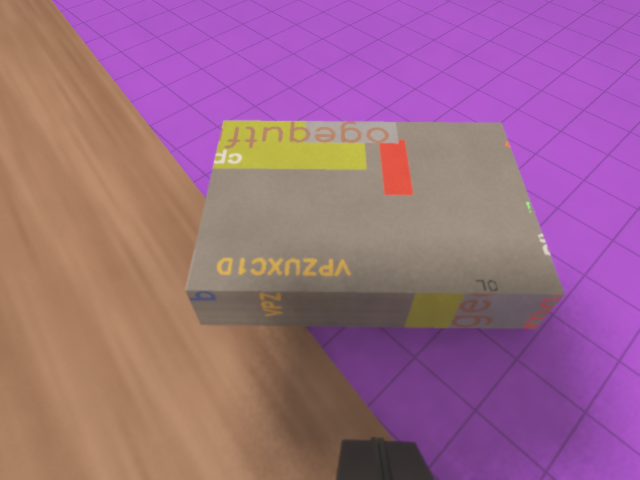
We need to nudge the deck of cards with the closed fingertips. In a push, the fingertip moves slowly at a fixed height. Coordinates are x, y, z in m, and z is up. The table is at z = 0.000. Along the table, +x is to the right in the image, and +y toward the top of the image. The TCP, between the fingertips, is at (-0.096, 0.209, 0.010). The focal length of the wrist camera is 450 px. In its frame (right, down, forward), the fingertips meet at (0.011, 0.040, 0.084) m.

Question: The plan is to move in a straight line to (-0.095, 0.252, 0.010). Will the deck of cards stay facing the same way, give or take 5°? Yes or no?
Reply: Yes

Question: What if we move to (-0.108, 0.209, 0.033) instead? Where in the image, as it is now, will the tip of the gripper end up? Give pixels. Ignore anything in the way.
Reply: (309, 420)
